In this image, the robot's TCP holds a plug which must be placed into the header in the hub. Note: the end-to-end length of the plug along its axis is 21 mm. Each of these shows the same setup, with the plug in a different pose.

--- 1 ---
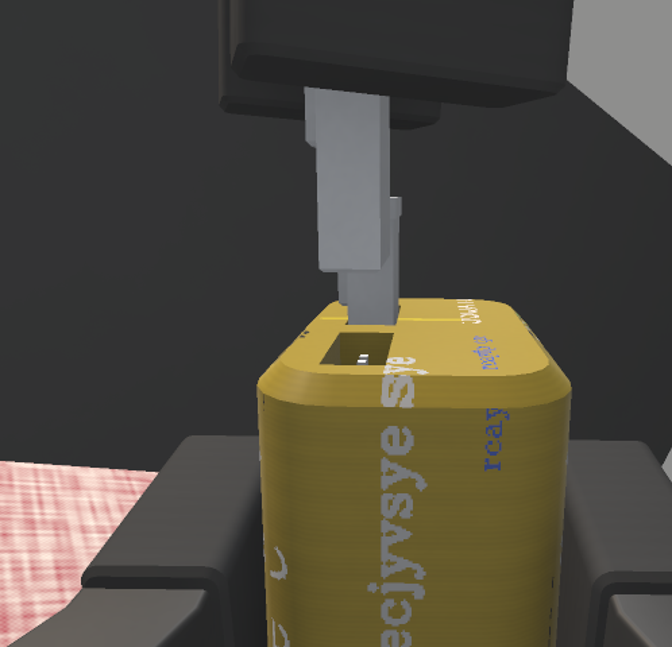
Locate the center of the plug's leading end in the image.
[358, 265]
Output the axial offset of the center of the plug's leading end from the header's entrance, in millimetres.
7 mm

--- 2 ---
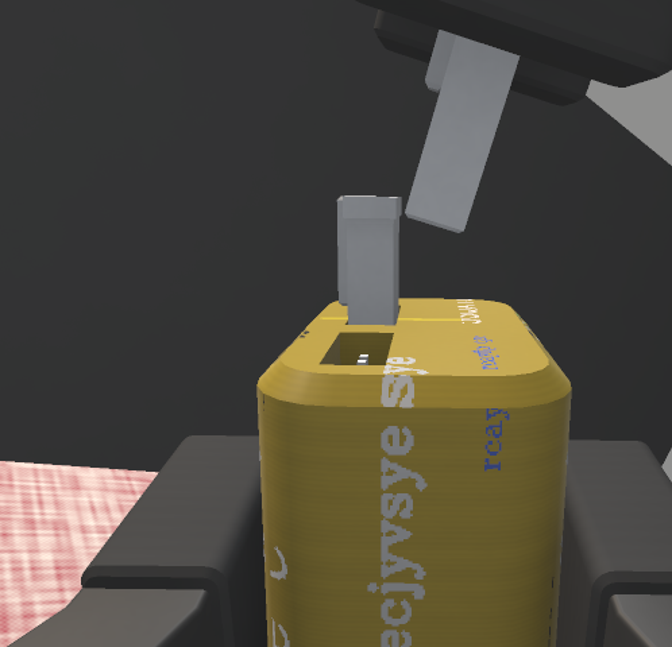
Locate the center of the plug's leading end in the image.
[434, 217]
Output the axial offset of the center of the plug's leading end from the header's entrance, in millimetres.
11 mm

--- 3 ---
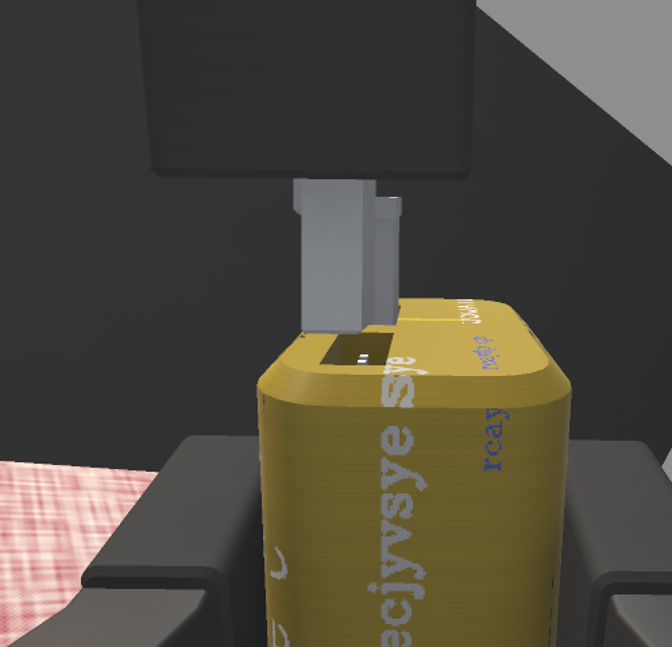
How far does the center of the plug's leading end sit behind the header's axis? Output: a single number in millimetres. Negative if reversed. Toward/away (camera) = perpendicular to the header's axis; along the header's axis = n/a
0
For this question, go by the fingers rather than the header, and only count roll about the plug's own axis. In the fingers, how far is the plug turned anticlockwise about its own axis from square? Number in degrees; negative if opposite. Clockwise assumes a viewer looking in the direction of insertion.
0
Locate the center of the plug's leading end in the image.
[341, 328]
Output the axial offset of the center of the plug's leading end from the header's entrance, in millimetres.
2 mm

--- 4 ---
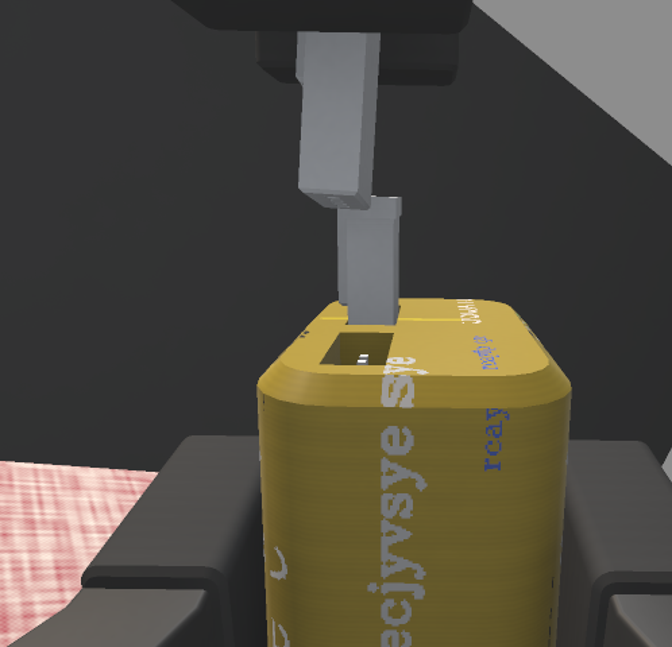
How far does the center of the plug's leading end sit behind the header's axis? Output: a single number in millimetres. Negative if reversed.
3
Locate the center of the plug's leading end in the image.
[338, 202]
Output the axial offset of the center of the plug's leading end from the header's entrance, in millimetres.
12 mm

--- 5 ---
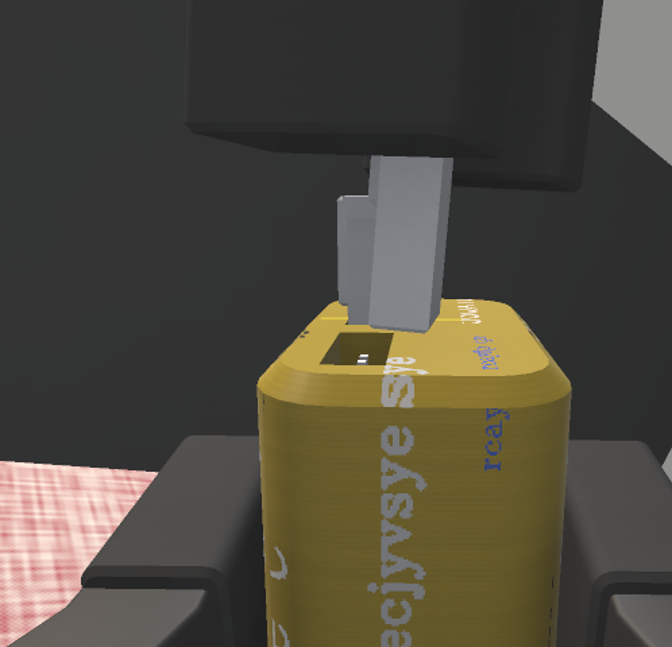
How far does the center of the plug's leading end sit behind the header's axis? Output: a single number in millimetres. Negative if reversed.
-1
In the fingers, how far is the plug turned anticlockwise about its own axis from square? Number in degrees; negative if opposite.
21
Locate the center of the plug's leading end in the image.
[407, 322]
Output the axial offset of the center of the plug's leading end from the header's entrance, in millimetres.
2 mm

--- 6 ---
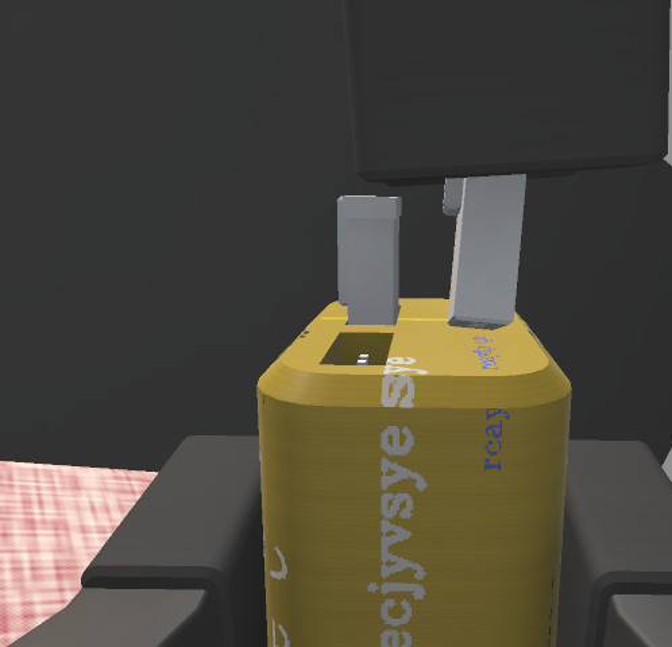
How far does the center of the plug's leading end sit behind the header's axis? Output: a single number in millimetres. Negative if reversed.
-1
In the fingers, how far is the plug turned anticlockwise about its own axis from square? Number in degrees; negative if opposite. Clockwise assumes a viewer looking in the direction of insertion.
-1
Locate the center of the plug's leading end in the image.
[476, 325]
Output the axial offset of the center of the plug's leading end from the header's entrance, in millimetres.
2 mm

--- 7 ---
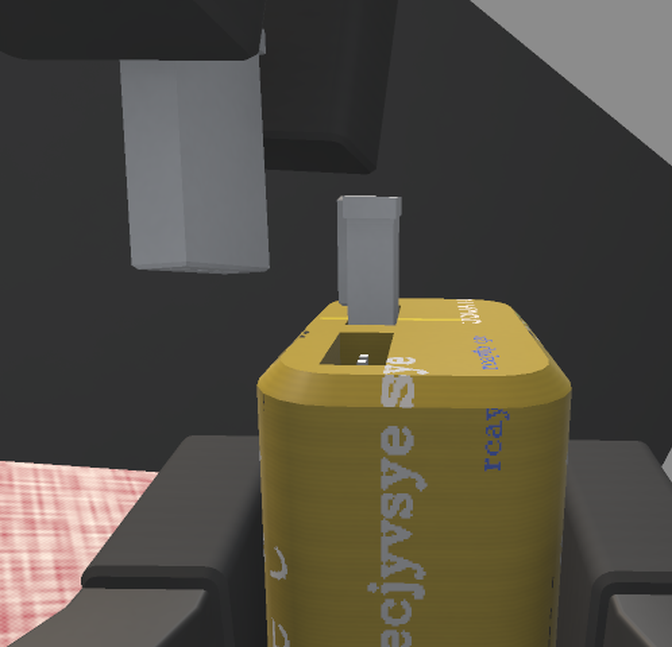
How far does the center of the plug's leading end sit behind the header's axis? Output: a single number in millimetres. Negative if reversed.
0
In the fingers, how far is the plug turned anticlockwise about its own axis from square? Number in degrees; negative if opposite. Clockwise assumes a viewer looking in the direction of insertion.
-2
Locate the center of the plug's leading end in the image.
[207, 270]
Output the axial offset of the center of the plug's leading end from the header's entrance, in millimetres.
7 mm

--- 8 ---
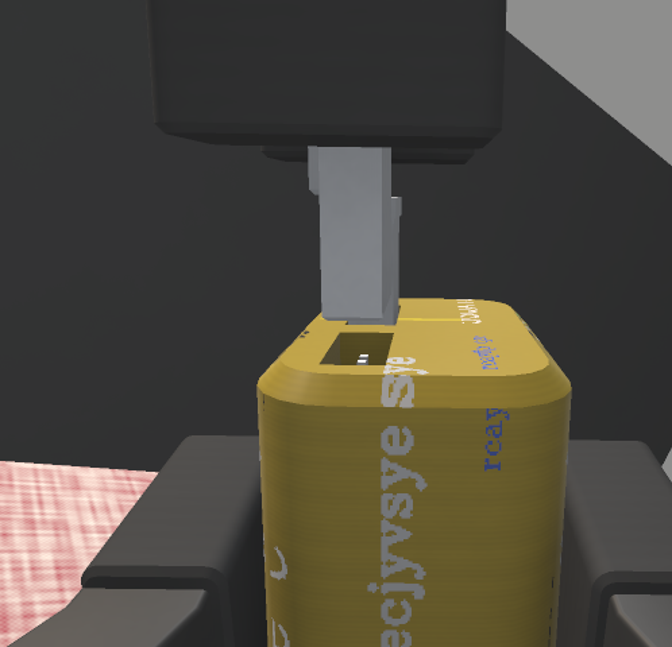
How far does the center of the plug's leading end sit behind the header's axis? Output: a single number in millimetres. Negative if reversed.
0
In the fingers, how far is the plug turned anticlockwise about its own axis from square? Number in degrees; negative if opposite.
0
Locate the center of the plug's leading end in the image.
[360, 308]
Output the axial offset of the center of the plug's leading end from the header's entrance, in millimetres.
3 mm
